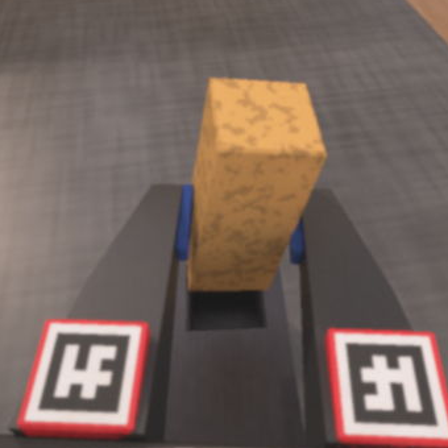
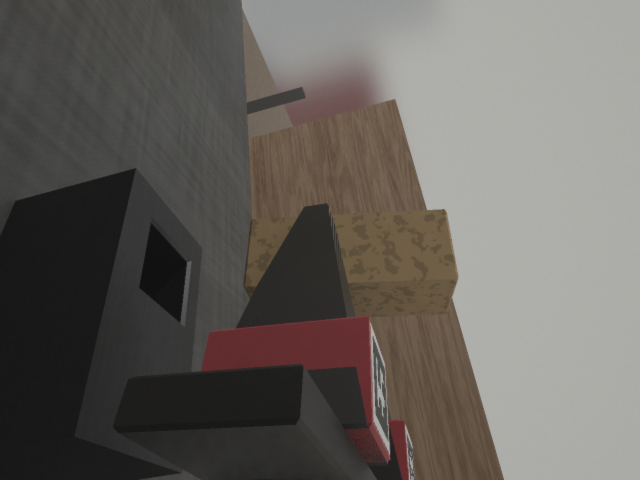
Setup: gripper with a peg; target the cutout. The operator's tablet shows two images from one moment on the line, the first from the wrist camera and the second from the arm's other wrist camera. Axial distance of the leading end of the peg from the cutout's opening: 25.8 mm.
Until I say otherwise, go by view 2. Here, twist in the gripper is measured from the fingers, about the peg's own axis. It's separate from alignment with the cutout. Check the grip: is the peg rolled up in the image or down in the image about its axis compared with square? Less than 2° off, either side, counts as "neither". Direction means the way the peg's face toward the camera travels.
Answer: Down
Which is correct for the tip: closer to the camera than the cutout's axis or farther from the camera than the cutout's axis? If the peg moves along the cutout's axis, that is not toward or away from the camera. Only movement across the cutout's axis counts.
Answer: Closer
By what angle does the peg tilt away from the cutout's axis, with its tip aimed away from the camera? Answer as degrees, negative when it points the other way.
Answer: -4
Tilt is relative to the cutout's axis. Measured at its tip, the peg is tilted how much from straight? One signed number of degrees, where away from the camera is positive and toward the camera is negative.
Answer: -4°
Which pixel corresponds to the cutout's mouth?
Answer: (168, 272)
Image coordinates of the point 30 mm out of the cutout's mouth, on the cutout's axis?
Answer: (269, 249)
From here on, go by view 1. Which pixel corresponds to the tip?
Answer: (225, 256)
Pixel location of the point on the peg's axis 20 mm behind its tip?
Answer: (238, 209)
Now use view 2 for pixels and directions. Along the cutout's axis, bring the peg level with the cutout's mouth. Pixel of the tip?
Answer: (166, 290)
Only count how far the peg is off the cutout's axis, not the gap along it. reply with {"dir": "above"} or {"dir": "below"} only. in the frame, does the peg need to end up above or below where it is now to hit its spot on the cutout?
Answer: {"dir": "above"}
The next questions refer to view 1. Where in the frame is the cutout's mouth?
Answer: (224, 294)
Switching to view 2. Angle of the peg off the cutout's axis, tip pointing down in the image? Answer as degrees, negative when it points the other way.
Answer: -10
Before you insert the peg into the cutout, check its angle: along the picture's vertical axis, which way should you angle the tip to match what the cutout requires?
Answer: Down
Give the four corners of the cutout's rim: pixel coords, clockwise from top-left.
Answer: (153, 221), (189, 261), (183, 322), (141, 286)
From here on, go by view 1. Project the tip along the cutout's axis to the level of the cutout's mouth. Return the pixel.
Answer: (226, 311)
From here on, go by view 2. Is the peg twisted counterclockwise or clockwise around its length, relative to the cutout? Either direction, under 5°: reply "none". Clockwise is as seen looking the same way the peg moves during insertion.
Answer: none
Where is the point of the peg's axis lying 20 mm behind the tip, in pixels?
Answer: (330, 267)
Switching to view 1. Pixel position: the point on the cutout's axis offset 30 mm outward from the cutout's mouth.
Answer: (223, 228)
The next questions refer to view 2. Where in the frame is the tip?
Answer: (255, 270)
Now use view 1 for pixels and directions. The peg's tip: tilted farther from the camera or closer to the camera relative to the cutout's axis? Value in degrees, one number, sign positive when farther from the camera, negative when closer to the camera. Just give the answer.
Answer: 6
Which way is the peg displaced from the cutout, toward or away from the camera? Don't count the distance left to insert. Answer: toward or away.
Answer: toward
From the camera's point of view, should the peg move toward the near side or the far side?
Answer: Toward the far side.
